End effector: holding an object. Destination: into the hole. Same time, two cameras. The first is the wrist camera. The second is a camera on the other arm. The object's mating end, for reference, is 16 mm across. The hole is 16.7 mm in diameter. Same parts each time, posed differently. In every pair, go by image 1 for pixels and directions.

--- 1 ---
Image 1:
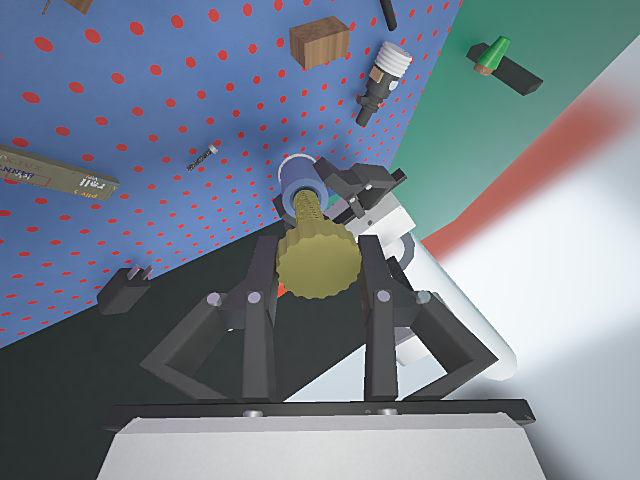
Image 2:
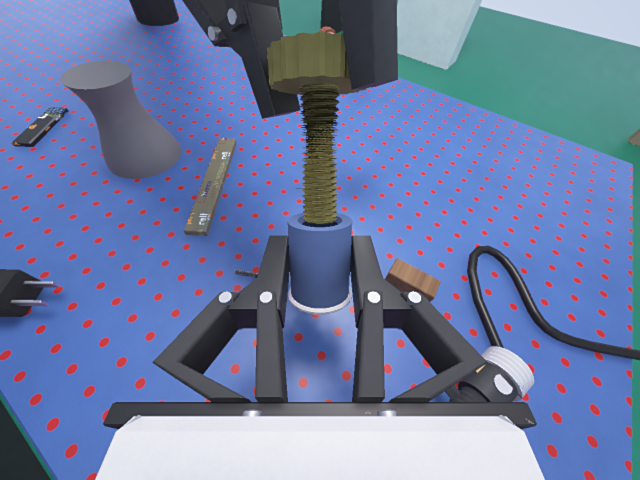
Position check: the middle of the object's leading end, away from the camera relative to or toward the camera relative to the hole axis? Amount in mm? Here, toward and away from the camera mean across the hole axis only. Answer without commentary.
0 mm
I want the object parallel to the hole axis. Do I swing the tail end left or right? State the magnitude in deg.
1° right
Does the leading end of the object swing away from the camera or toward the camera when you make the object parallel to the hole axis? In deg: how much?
1° toward
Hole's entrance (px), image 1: [305, 200]

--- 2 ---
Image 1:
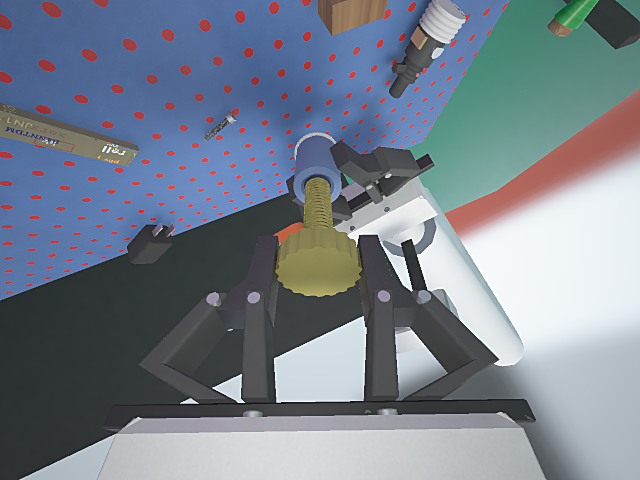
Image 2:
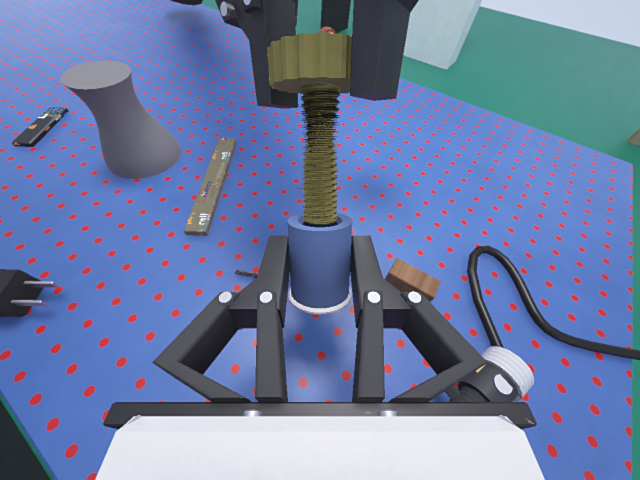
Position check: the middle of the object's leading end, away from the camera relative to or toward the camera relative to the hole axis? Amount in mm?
0 mm
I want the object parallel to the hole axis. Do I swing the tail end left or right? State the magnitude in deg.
0°
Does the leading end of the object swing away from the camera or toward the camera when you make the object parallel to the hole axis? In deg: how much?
0°
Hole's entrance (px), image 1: [317, 187]
